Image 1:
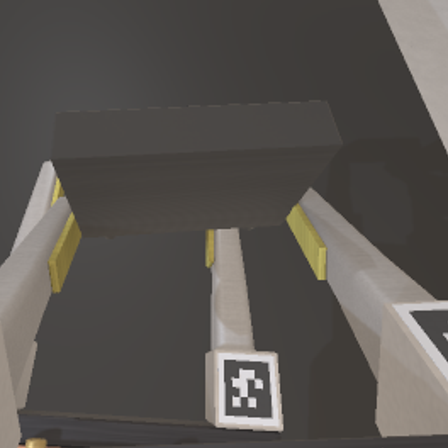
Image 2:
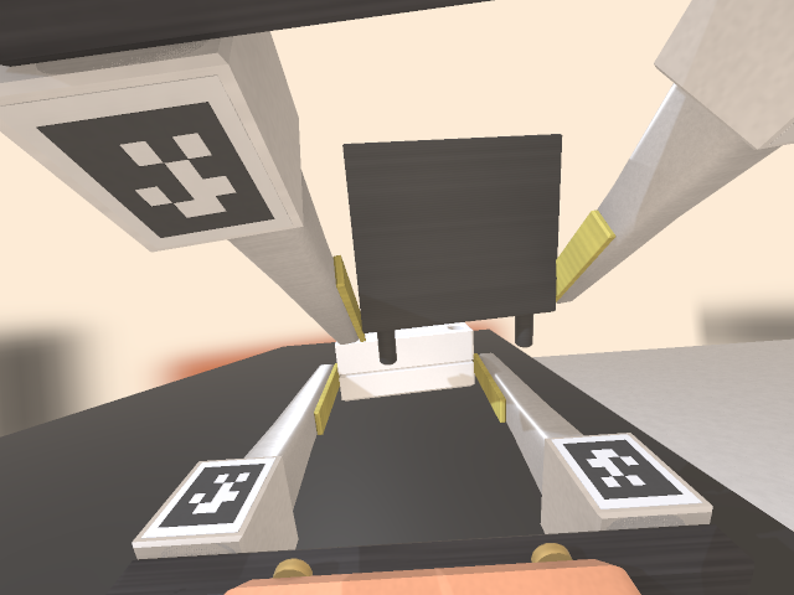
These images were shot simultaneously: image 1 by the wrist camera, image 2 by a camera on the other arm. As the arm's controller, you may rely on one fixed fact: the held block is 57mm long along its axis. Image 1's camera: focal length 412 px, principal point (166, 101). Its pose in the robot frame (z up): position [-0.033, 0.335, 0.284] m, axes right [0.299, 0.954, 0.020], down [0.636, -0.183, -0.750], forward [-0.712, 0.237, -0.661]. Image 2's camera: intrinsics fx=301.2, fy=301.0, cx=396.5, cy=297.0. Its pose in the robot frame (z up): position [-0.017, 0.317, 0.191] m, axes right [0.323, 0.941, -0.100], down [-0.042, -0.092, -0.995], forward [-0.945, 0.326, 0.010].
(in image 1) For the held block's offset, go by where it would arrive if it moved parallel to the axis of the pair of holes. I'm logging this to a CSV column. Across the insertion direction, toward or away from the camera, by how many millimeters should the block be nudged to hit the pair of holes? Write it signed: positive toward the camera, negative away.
-28

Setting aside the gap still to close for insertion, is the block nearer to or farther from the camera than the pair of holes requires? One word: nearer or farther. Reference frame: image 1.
nearer

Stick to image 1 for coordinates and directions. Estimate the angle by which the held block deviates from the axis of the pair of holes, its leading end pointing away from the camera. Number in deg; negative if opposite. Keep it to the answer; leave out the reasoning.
0

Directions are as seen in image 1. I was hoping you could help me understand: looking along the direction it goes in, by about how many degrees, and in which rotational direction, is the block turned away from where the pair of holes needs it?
2° counterclockwise

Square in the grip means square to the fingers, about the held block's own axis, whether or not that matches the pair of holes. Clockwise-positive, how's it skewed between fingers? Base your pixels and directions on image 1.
-2°

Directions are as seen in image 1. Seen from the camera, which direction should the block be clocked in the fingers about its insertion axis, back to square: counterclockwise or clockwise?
clockwise

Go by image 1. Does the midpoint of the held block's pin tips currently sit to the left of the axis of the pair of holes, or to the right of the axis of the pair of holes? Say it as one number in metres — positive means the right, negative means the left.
0.015

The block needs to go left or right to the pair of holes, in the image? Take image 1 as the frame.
Left

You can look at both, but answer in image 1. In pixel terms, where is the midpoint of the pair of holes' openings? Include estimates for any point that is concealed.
(136, 148)

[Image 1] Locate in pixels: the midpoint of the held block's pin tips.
(179, 227)

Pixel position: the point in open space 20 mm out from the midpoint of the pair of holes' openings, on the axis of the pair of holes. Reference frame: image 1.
(134, 116)

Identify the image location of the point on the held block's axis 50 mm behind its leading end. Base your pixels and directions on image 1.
(193, 146)

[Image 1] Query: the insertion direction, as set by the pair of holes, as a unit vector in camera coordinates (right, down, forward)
[-0.03, 0.58, 0.81]

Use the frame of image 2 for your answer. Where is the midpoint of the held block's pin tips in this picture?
(457, 353)

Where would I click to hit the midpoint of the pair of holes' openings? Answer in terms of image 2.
(403, 332)

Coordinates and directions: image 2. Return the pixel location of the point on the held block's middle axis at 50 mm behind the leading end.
(451, 174)

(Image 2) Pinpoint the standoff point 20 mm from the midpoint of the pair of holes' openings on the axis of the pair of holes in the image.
(399, 281)

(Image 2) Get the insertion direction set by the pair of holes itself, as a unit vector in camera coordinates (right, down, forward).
[0.08, 0.97, 0.22]

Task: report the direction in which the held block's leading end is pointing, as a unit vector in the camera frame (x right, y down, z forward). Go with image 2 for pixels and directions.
[0.08, 0.97, 0.22]

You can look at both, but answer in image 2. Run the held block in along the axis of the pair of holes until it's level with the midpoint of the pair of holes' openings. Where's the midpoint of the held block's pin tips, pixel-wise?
(458, 358)

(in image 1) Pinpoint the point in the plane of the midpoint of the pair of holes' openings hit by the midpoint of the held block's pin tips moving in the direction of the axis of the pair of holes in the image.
(178, 228)
